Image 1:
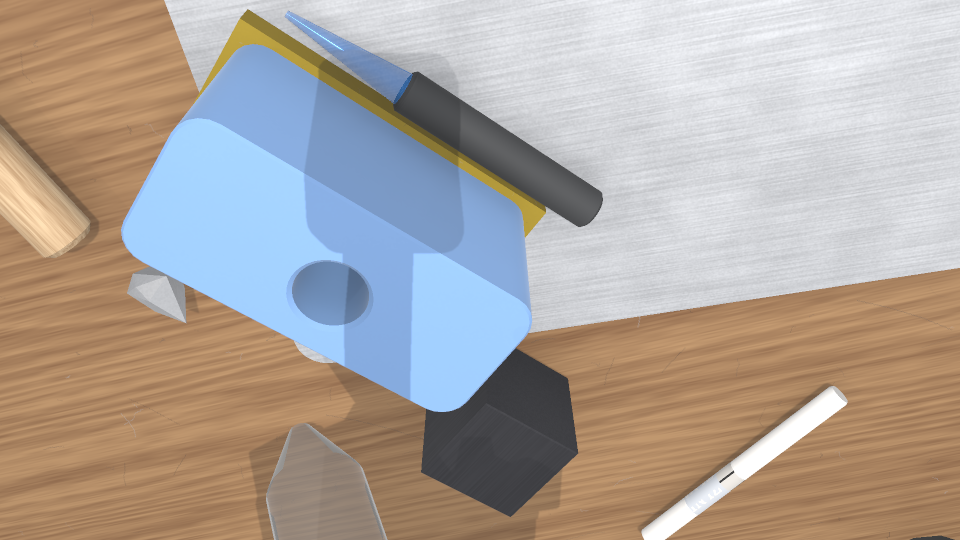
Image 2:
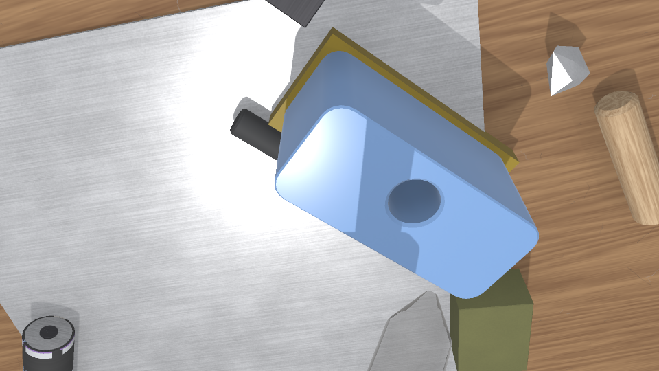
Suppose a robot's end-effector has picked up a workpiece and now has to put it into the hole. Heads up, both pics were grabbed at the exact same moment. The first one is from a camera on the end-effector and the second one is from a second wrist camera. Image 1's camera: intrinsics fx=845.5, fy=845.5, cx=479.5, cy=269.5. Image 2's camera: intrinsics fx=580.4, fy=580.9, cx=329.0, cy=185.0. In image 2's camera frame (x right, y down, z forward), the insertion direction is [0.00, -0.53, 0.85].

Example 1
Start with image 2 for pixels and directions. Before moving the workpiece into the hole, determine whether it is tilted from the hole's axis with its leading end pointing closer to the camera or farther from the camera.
farther
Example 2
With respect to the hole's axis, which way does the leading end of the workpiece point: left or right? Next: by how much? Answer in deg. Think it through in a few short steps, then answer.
Leading end at [430, 297]
20 mm back along its center line: [414, 346]
If it were straight, that would be at [441, 350]
The difference has a component of 25.7 px left
At about 3.82 px/mm, that's 25.7 / 3.82 = 6.7 mm
Its tail end leans asin(6.7 / 20) = 20° that way, so its leading end points right
Answer: right, 20°
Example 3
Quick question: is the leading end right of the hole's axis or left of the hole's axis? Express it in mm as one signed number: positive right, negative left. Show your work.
Leading end at [430, 297], hole at [414, 203]
Gap along the axis ≈ 48.6 mm
Pushed straight in, it lands at [410, 204]
Its miss has a component of 4.1 px left
Scale that way ≈ 2.78 px/mm
Offset = 4.1 / 2.78 = 1.5 mm
Answer: -1.5
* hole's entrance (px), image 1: [329, 297]
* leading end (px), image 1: [300, 431]
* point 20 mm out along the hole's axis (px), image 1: [316, 345]
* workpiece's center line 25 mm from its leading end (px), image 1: [326, 524]
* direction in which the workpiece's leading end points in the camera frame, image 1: [-0.35, -0.50, 0.79]
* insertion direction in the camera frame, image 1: [0.00, -0.53, 0.85]
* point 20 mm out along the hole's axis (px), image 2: [422, 237]
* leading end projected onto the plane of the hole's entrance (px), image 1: [335, 296]
